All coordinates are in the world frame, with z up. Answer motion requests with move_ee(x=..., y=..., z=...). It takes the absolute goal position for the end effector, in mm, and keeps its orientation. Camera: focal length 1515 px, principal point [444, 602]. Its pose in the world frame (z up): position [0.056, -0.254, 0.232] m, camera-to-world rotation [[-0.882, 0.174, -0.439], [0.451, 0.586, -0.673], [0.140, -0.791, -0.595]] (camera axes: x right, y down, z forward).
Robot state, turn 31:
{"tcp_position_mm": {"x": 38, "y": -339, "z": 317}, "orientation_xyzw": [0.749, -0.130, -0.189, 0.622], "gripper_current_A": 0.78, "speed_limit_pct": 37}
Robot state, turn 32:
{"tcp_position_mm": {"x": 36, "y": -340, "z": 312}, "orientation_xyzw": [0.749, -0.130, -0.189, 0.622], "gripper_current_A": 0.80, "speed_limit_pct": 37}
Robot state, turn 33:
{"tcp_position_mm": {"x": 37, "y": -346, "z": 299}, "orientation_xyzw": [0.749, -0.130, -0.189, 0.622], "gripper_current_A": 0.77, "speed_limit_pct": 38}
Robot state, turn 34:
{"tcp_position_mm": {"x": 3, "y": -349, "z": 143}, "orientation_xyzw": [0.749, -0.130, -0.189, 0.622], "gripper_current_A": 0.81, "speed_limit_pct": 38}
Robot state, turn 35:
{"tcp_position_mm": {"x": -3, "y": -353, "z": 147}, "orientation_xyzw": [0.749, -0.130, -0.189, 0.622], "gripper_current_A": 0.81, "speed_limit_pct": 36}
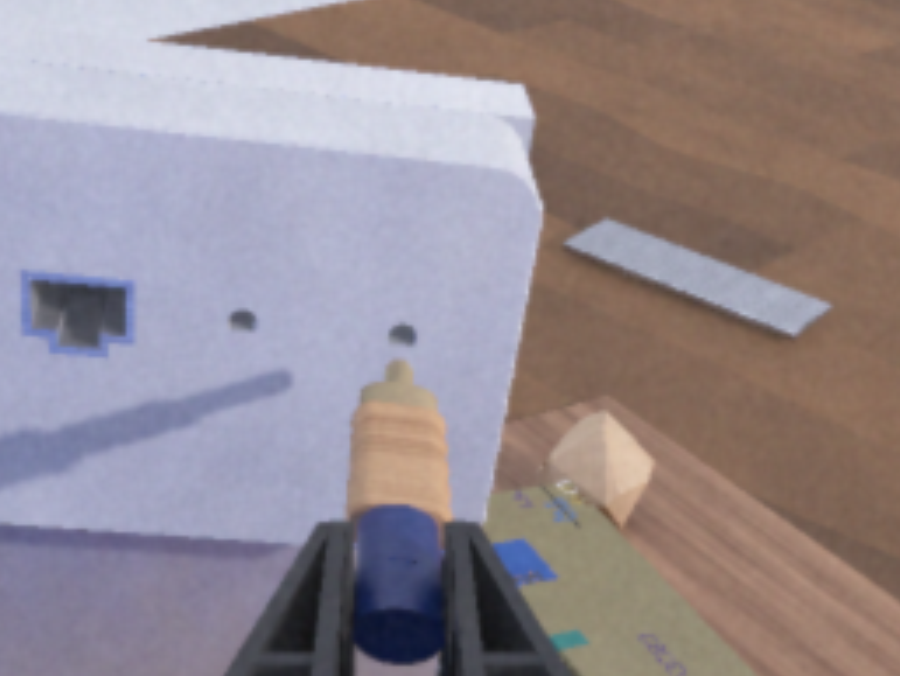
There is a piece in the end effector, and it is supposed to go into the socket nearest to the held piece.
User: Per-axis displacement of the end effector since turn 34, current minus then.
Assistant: {"x": -6, "y": -4, "z": 4}
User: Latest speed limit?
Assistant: 36%
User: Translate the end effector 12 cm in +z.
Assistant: move_ee(x=-3, y=-353, z=267)
